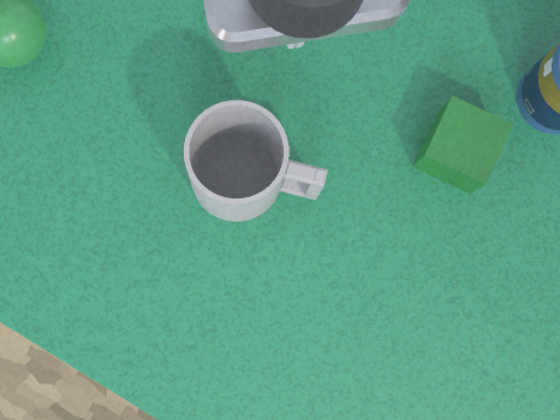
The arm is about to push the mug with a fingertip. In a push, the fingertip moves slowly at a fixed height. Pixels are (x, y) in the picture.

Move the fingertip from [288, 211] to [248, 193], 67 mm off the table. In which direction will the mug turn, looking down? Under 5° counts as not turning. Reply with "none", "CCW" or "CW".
CW
